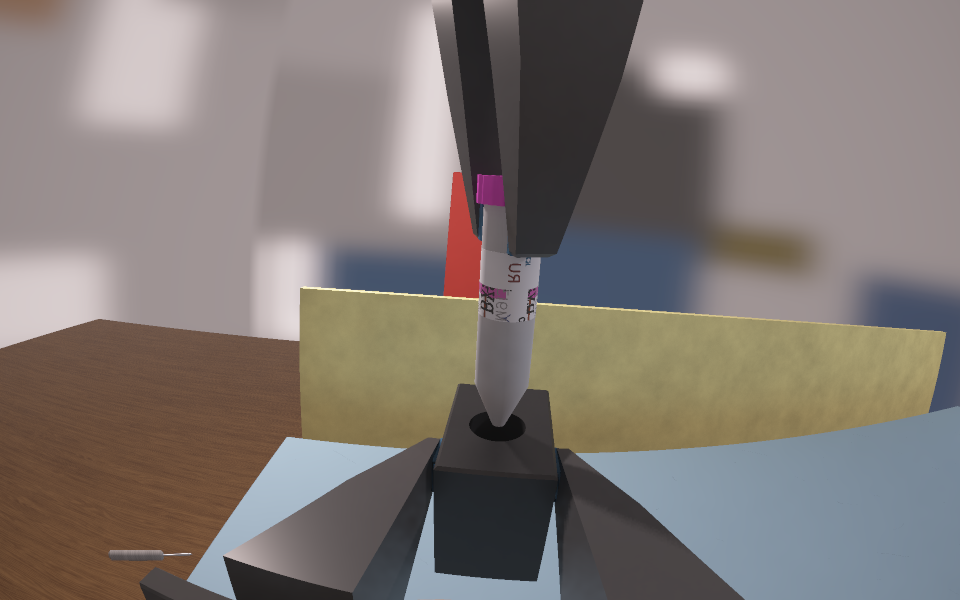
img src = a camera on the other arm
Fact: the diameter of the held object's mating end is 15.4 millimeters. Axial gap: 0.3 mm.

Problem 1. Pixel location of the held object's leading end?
(498, 423)
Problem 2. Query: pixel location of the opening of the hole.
(497, 425)
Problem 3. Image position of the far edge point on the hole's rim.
(498, 411)
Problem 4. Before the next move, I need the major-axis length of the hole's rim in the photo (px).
57
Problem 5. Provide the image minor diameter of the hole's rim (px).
30
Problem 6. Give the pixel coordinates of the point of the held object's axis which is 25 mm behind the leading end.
(504, 346)
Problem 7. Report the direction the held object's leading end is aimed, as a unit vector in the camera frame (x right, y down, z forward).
[-0.05, 0.96, 0.29]
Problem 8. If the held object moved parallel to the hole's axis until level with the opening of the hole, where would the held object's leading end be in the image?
(498, 424)
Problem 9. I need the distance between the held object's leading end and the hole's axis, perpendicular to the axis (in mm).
0.7
